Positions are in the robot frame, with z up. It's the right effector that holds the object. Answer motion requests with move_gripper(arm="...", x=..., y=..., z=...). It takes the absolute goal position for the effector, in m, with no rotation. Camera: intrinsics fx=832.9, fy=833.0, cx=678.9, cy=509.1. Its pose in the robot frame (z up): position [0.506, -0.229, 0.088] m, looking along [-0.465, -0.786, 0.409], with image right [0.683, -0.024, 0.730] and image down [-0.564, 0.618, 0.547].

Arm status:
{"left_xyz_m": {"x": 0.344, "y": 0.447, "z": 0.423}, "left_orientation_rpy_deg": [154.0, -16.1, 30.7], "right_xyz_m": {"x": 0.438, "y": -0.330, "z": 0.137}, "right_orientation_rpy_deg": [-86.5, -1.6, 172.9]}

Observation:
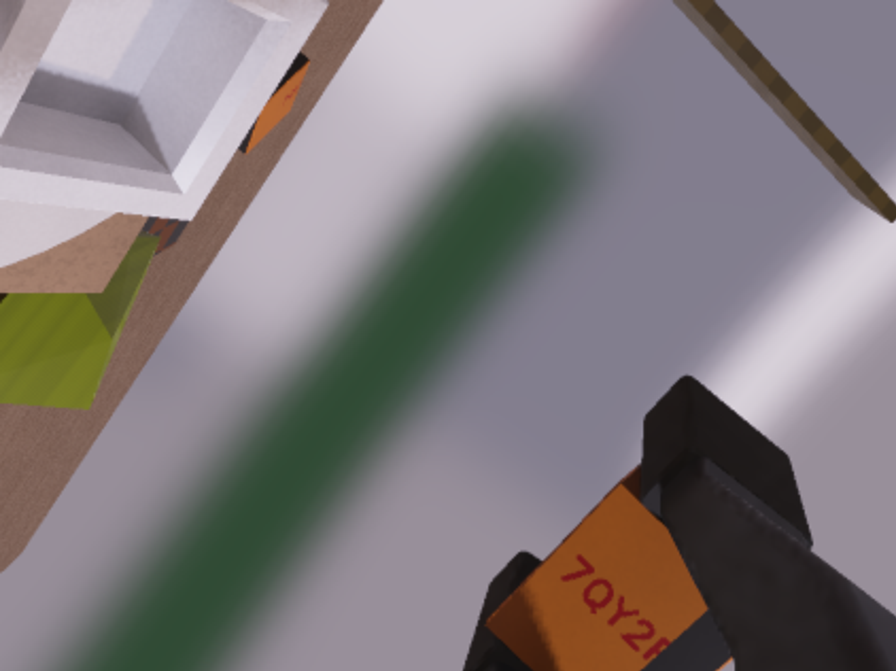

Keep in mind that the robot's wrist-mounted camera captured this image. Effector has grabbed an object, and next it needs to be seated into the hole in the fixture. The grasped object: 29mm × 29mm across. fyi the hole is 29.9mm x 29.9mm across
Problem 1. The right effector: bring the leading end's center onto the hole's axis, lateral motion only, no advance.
move_gripper(arm="right", x=0.439, y=-0.331, z=0.137)
